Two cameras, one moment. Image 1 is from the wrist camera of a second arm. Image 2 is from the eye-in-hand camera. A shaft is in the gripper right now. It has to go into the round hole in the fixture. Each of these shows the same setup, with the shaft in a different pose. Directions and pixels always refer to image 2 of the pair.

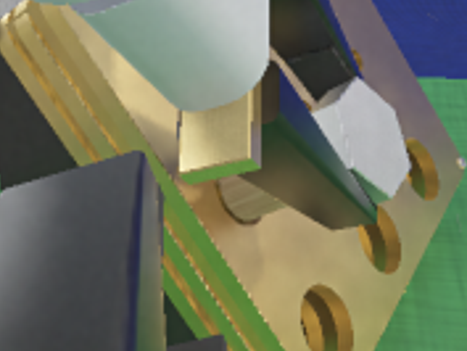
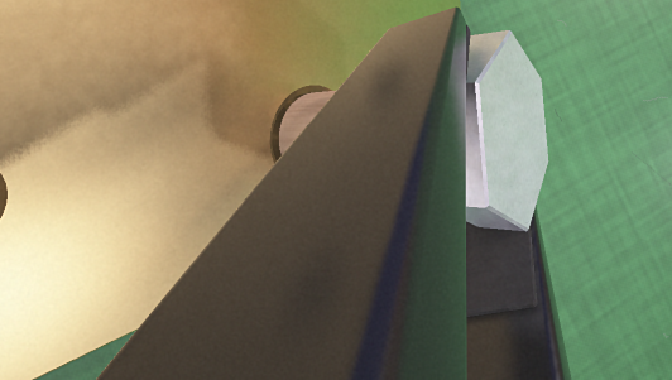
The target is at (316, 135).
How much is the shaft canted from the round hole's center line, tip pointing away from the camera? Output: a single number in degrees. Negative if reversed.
0
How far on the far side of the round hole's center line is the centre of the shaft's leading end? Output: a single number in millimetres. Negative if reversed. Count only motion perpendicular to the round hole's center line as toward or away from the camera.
0
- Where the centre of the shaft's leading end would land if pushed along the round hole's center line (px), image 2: (316, 135)

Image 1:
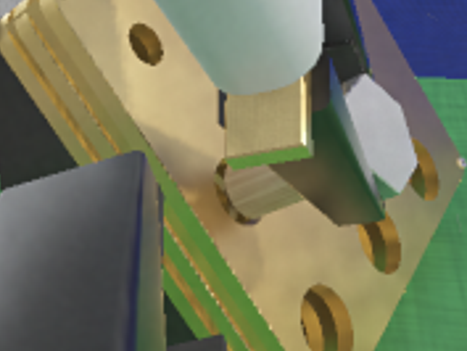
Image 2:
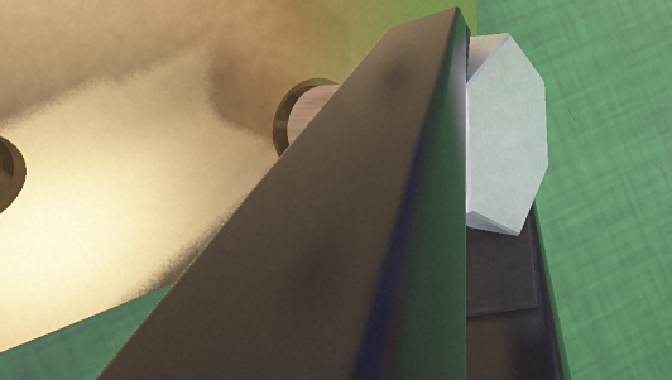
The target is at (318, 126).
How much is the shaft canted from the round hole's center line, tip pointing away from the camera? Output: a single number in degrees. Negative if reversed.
0
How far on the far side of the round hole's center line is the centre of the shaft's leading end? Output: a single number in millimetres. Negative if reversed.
0
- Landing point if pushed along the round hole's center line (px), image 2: (319, 126)

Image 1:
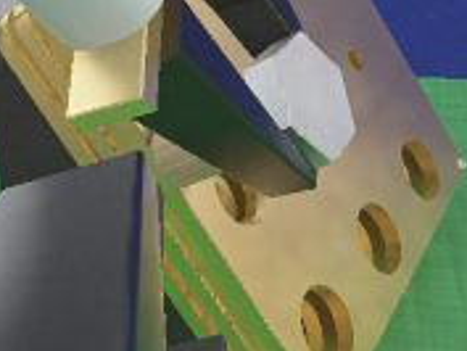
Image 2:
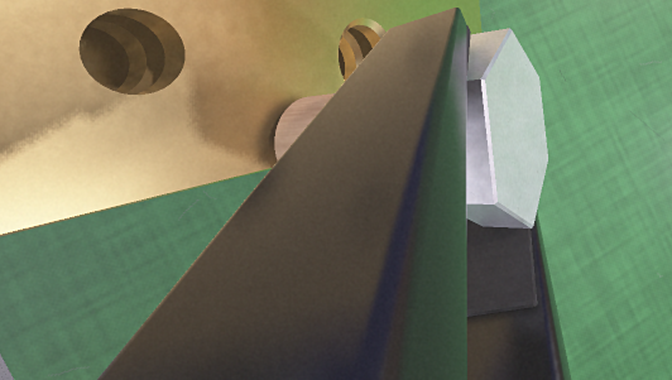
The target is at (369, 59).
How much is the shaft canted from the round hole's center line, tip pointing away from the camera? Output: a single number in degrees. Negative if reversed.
-3
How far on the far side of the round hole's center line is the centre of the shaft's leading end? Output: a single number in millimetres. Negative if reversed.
-27
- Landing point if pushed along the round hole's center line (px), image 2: (305, 140)

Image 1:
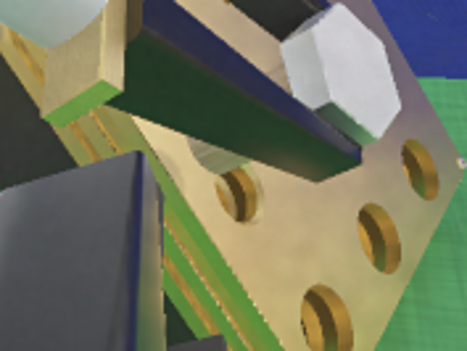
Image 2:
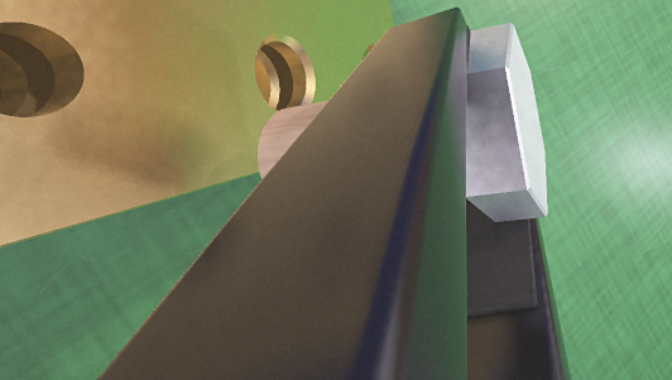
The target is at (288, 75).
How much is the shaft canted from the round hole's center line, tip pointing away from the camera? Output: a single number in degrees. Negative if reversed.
0
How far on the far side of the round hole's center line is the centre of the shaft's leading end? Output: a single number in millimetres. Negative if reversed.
-27
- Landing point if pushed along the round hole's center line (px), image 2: (227, 165)

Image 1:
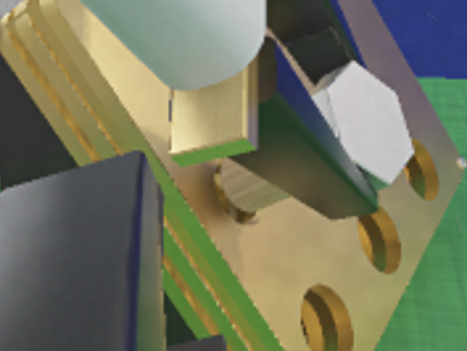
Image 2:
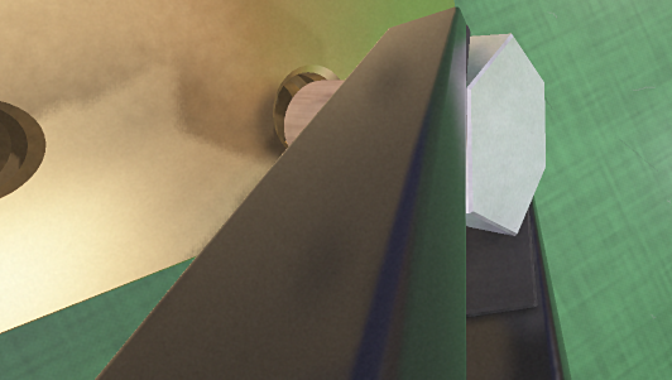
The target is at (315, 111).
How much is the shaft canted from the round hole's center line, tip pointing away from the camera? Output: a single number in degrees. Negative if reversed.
3
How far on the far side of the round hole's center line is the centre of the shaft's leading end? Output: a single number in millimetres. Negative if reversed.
-3
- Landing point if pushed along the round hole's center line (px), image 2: (306, 122)

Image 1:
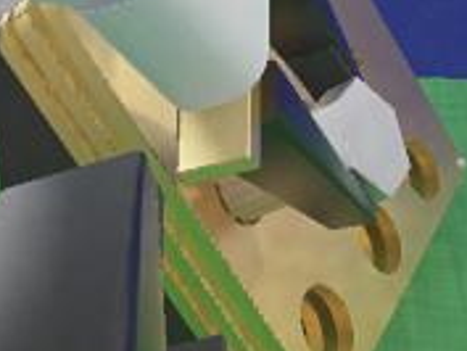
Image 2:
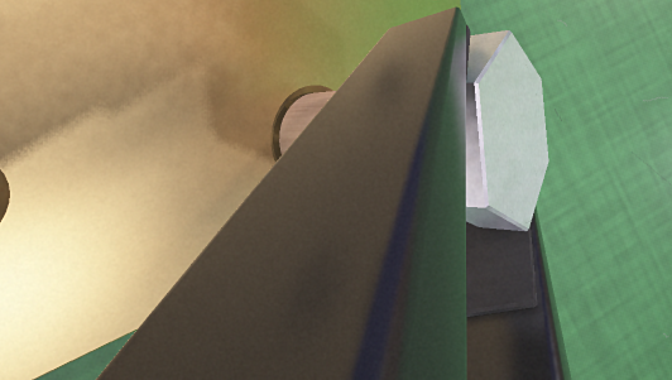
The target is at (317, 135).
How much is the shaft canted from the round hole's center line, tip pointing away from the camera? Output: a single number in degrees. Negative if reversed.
0
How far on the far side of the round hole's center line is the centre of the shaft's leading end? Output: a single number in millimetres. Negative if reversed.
0
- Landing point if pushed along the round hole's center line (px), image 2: (317, 135)
